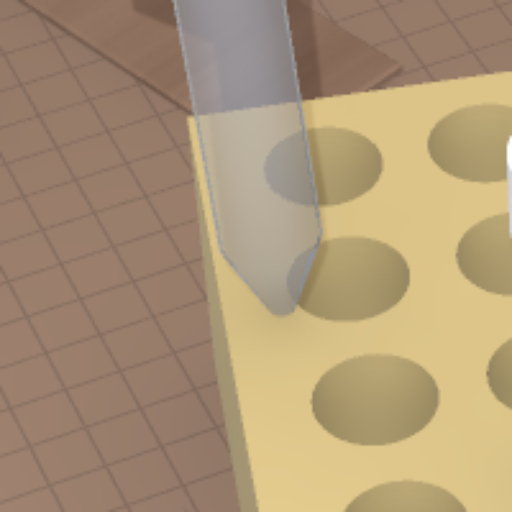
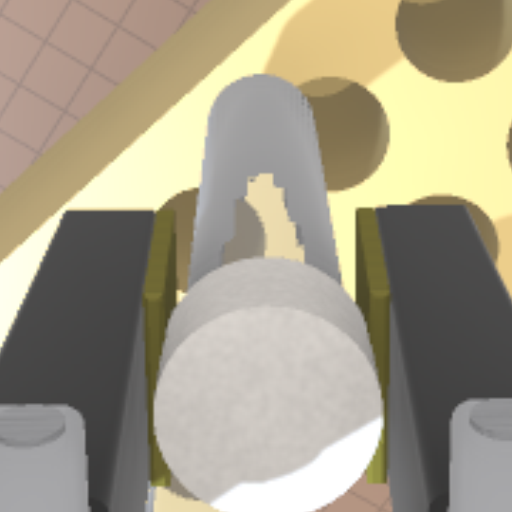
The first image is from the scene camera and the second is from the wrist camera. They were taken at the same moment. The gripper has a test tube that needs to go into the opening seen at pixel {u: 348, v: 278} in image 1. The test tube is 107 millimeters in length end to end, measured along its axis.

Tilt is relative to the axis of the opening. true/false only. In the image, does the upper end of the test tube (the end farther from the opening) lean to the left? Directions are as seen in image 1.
true

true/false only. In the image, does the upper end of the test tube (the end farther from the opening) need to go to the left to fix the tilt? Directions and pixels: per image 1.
false

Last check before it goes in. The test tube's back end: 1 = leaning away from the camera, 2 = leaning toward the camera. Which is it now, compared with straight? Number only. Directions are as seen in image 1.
1

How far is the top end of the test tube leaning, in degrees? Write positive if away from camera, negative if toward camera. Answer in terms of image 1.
+3°

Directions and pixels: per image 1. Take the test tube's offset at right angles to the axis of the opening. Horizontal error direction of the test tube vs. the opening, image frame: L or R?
L

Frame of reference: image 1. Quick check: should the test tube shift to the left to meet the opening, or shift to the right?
It should shift to the right.

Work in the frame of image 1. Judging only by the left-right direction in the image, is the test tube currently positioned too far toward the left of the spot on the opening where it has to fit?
Yes

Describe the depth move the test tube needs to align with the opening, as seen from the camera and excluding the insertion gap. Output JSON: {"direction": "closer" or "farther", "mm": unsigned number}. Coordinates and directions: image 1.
{"direction": "farther", "mm": 5}
